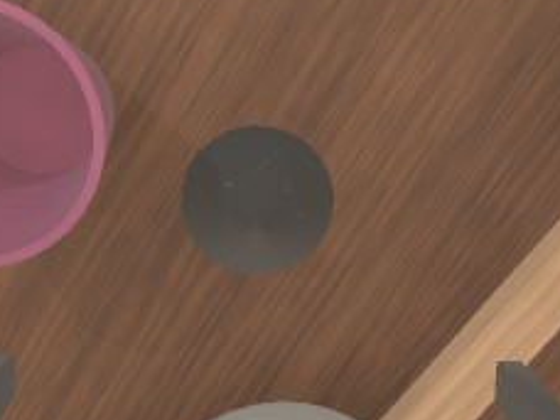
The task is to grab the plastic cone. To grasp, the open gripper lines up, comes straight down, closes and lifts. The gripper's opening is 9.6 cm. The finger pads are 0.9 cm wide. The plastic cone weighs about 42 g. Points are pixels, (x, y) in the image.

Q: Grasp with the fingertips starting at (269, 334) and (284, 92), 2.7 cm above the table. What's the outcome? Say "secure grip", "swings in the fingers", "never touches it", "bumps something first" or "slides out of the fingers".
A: slides out of the fingers
